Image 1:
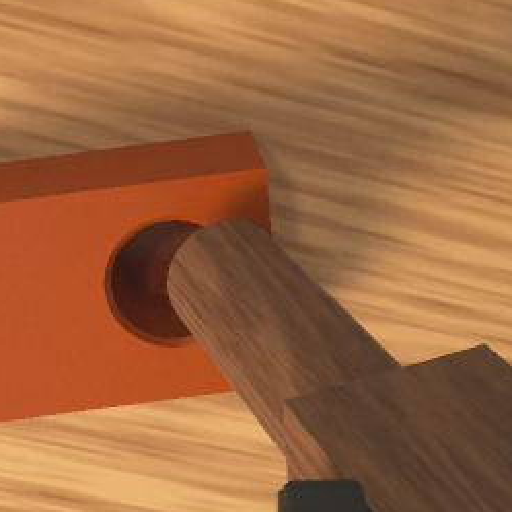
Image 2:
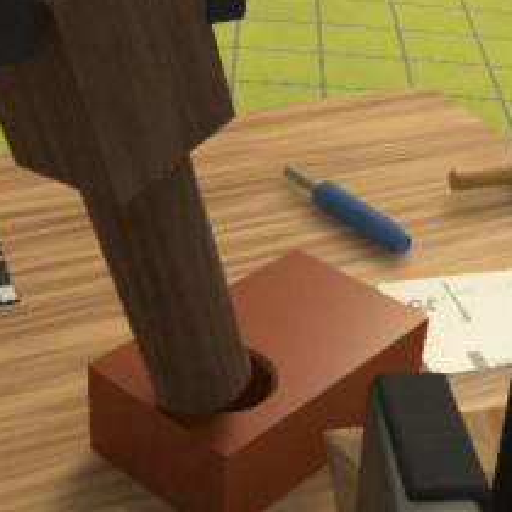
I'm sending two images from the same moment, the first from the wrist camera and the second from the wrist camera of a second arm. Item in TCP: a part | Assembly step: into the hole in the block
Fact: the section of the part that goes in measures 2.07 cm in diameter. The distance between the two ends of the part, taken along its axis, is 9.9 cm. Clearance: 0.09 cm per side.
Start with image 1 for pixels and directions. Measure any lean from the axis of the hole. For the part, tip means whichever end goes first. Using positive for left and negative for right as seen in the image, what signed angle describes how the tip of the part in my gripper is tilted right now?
14.6°

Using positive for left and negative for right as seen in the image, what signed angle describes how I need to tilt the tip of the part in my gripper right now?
-14.6°

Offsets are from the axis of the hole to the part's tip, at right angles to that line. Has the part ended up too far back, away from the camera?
No

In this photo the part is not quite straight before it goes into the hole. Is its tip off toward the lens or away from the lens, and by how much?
Toward the lens, 7.4°

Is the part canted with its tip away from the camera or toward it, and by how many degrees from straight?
Tip toward the camera, 7.4°
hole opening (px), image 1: [174, 283]
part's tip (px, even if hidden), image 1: [219, 270]
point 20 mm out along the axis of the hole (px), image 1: [181, 328]
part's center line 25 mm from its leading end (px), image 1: [276, 336]
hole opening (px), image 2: [220, 376]
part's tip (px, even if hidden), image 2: [204, 384]
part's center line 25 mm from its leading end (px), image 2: [175, 295]
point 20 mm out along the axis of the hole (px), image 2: [224, 299]
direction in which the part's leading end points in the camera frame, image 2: [0.25, 0.73, 0.64]
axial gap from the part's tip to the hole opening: 3.8 mm
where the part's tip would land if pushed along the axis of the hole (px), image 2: [203, 398]
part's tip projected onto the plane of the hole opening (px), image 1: [217, 263]
